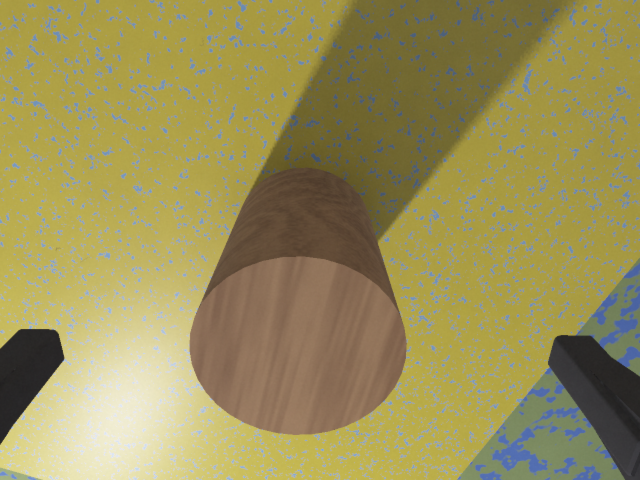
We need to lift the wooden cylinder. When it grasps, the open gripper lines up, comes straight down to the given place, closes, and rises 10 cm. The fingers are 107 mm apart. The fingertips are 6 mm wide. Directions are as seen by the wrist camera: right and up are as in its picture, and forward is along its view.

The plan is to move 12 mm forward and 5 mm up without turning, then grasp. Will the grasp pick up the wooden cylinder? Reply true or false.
false

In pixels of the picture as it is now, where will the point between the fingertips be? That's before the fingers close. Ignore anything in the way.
[309, 316]

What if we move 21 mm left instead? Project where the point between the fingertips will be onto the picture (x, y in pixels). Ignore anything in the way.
[212, 347]

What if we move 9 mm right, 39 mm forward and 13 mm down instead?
[341, 359]

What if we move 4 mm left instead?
[290, 347]

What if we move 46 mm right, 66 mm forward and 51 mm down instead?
[441, 444]

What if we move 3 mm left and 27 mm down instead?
[293, 468]

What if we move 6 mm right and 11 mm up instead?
[335, 295]
